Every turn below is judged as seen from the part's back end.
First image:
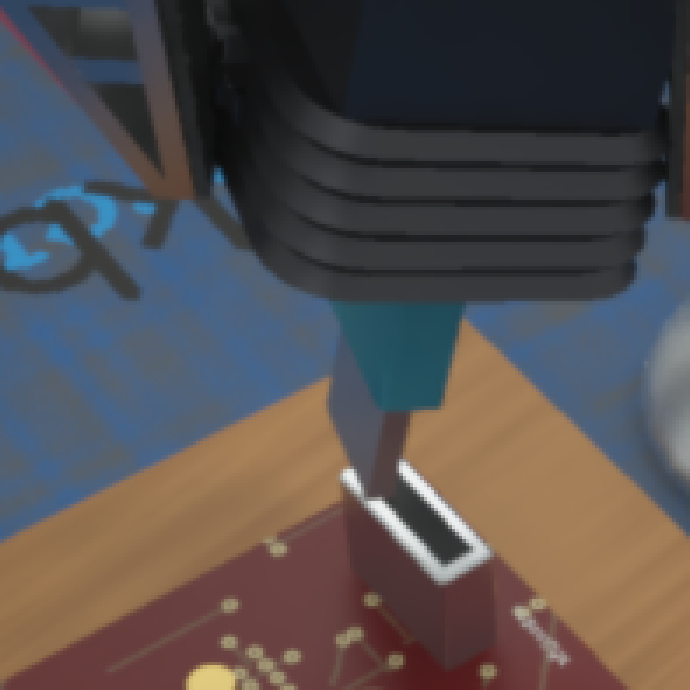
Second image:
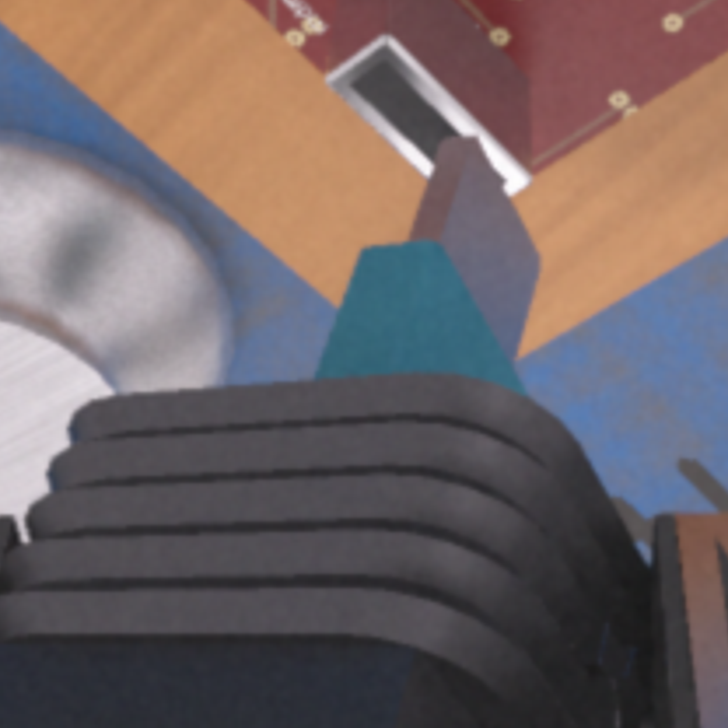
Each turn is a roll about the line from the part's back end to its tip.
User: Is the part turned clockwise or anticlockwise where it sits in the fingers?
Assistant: Anticlockwise

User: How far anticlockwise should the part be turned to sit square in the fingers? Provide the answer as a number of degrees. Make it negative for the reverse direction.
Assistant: -22

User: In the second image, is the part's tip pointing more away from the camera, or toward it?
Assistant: Away

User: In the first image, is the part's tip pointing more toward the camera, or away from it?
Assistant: Away
